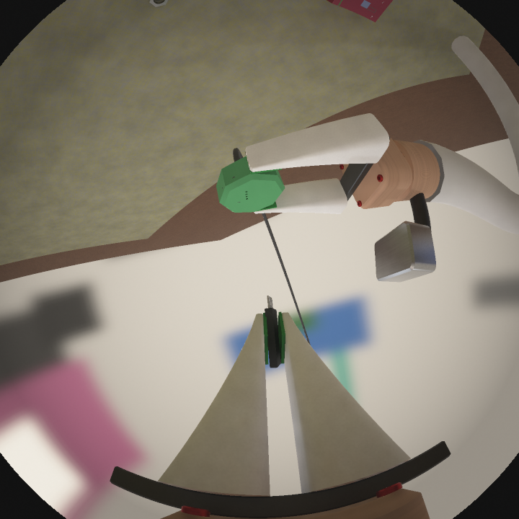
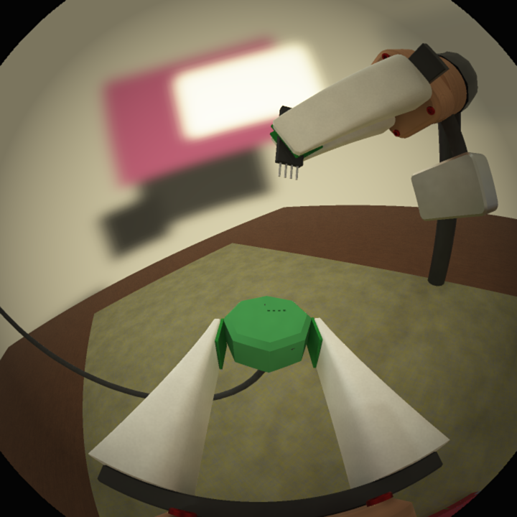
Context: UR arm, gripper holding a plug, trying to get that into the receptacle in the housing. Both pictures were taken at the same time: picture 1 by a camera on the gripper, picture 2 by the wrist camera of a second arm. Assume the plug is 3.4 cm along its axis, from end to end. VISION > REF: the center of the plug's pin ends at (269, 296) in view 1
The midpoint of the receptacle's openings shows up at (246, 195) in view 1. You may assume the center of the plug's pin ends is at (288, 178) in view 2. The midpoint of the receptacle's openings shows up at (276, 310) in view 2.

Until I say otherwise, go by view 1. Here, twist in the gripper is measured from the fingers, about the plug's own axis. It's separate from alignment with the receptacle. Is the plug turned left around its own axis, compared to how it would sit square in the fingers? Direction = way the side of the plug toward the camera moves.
Yes
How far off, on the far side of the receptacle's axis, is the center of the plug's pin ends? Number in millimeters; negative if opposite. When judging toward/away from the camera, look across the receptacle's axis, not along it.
-3
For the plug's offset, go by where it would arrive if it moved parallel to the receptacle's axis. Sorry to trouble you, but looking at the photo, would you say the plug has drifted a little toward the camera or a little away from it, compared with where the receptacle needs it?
toward
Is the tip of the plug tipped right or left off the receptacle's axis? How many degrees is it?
9° right
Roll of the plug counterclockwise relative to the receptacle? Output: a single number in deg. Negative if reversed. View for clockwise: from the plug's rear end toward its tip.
14
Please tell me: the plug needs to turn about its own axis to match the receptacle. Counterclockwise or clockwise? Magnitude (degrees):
14° clockwise
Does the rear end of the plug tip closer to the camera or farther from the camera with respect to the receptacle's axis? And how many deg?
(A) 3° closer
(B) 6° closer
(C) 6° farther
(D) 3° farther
B
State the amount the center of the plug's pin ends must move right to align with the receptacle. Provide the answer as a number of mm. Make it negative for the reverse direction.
2
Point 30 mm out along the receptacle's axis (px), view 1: (259, 241)
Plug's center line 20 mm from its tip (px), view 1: (273, 337)
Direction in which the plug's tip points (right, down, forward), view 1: [-0.09, -0.93, 0.35]
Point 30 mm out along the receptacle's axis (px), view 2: (279, 250)
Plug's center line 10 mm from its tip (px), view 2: (289, 155)
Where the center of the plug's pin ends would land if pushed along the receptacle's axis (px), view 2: (282, 307)
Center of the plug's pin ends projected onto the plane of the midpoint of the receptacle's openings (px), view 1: (242, 193)
